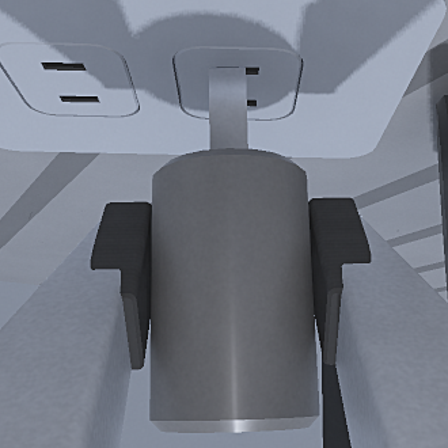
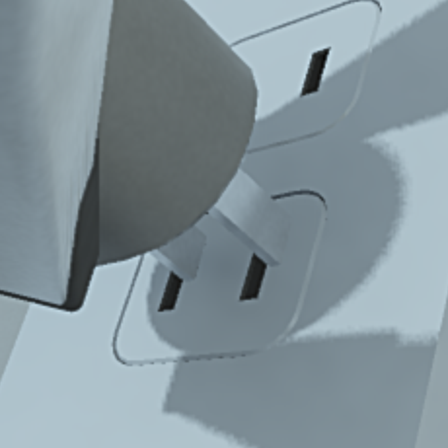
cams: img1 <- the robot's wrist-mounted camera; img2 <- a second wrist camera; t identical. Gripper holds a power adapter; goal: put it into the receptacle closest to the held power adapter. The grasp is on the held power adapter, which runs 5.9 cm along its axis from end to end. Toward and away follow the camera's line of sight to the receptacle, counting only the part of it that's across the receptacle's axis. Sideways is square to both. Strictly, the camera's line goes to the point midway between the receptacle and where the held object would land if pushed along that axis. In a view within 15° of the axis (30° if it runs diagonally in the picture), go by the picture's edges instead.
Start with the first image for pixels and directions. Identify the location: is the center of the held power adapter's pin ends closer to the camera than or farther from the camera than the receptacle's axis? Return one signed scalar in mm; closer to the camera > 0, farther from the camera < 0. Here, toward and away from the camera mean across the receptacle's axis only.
5
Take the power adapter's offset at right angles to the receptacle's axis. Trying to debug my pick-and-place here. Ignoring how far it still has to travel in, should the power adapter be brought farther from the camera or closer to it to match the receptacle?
Farther
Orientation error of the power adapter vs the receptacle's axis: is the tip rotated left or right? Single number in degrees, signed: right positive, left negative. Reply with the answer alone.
-3
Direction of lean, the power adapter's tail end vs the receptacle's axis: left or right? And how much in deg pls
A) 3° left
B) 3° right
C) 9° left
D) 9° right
B
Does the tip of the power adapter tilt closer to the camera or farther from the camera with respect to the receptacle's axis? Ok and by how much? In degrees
Closer, 1°
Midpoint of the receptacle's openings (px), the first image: (237, 87)
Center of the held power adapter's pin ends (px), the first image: (227, 85)
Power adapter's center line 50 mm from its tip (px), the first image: (233, 370)
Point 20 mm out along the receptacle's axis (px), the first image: (235, 188)
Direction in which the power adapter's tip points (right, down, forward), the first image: [-0.03, -0.96, 0.26]
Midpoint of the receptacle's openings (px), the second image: (213, 279)
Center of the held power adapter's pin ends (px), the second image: (239, 252)
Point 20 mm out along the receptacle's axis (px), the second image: (111, 184)
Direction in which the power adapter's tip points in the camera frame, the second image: [0.70, 0.44, 0.56]
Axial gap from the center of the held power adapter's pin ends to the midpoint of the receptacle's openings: 2 mm
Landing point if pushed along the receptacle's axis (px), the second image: (248, 262)
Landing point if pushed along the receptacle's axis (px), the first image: (227, 74)
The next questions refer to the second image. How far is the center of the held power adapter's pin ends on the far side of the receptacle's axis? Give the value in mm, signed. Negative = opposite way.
-3
